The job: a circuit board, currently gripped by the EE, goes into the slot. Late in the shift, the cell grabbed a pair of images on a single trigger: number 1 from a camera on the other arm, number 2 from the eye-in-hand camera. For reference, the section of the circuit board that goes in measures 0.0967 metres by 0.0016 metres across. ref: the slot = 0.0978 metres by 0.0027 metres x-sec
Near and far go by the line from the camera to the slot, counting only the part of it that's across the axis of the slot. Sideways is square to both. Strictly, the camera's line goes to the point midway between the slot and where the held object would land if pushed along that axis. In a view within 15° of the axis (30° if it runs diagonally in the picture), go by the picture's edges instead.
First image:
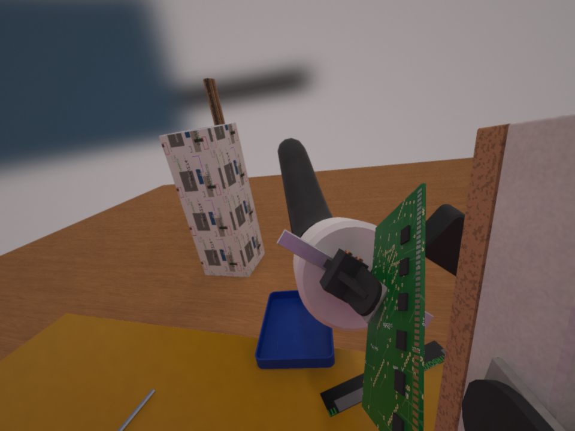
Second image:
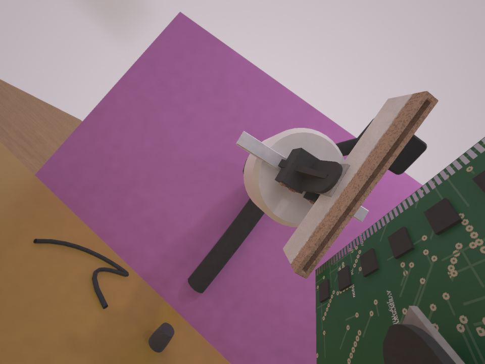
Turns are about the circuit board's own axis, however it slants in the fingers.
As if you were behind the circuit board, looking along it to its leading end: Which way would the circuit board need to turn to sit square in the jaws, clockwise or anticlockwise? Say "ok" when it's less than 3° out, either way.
anticlockwise

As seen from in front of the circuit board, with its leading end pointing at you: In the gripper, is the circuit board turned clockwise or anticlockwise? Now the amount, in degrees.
anticlockwise, 17°
